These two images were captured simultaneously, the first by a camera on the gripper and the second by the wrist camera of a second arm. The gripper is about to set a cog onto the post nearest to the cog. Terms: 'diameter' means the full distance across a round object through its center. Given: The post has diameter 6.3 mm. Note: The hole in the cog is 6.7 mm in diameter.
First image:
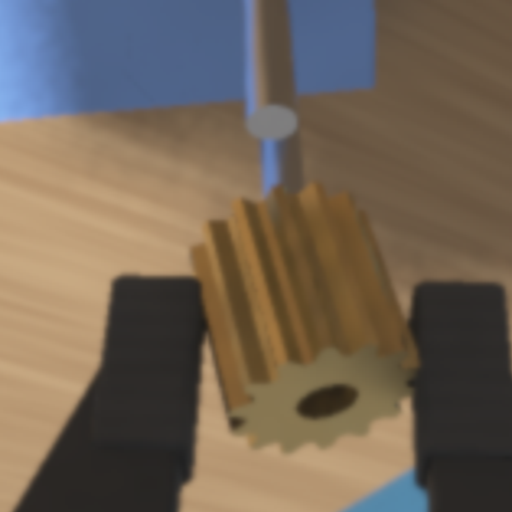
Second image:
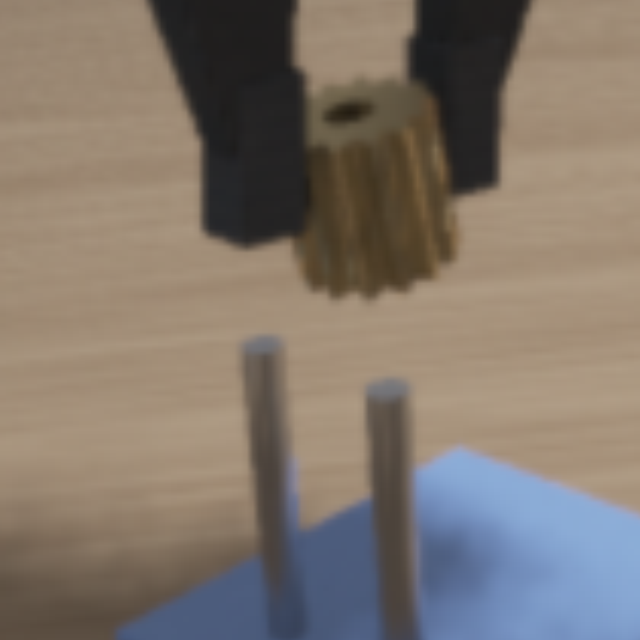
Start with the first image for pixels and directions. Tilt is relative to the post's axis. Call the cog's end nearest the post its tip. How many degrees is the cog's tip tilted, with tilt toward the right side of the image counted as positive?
-11°
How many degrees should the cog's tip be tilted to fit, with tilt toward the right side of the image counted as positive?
11°
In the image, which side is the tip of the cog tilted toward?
Left
